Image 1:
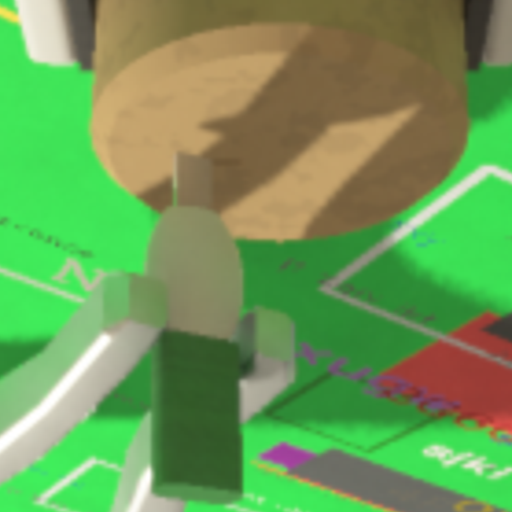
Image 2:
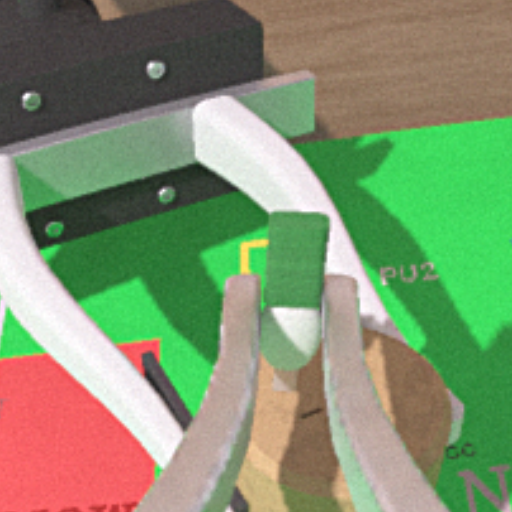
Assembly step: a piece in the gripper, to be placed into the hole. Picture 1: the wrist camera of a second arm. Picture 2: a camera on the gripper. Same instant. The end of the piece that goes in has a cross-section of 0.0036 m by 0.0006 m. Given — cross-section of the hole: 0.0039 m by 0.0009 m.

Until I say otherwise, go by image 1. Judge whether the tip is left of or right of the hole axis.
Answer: Left

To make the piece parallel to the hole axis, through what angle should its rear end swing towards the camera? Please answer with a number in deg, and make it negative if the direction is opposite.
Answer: 0

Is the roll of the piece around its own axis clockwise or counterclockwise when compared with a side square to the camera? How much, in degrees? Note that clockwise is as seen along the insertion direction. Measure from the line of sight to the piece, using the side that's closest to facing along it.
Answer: Can't tell exactly from this view: probably between 34° clockwise and 9° counterclockwise. I'd look again from closer, or from another side.

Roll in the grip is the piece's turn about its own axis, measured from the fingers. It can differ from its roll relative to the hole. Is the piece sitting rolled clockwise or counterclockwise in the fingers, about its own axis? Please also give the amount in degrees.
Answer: Can't tell exactly from this view: probably between 13° clockwise and 18° counterclockwise. A closer look or another angle would help.

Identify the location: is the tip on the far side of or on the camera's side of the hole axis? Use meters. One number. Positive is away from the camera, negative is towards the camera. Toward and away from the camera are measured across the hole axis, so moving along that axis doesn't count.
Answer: -0.0044

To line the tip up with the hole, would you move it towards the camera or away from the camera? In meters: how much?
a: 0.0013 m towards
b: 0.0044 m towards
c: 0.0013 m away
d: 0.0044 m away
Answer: d

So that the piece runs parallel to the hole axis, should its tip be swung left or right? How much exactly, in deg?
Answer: Right, 2°

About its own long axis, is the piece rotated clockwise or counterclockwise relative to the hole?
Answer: Clockwise
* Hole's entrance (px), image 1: (222, 161)
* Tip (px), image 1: (192, 156)
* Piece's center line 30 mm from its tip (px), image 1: (197, 452)
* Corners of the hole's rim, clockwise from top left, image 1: (202, 159), (241, 159), (241, 164), (202, 164)
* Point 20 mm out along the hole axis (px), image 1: (219, 346)
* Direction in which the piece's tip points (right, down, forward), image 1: [-0.04, -0.93, 0.37]
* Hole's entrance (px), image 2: (311, 412)
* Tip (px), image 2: (283, 390)
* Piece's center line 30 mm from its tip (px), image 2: (297, 242)
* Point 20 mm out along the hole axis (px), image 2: (318, 323)
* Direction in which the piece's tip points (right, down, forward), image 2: [-0.07, 0.74, 0.67]
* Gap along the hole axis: 0.0022 m
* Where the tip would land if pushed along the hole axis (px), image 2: (283, 399)
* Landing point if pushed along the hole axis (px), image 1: (192, 136)
